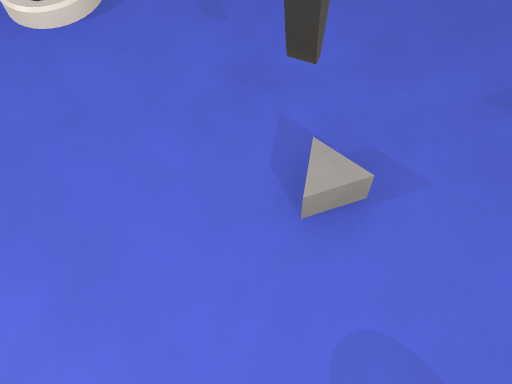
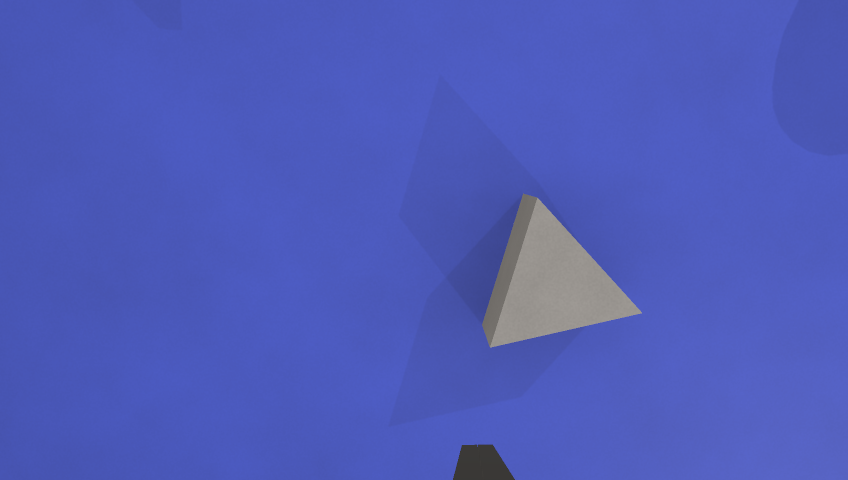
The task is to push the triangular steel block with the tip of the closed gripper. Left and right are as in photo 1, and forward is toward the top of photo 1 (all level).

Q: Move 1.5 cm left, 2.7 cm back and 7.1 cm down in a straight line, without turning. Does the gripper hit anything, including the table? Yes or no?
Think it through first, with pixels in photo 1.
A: Path of the gripper's tip: (303, 58) to (277, 169)
Height above the table: 8.2 cm to 1.1 cm
Nothing is in the way.
Answer: No
